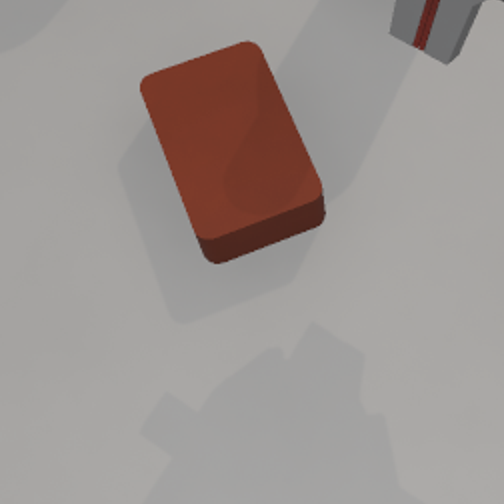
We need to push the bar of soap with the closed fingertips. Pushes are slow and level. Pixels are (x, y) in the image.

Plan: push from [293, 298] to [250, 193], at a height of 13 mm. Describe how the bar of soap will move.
It slides along with almost no turn.
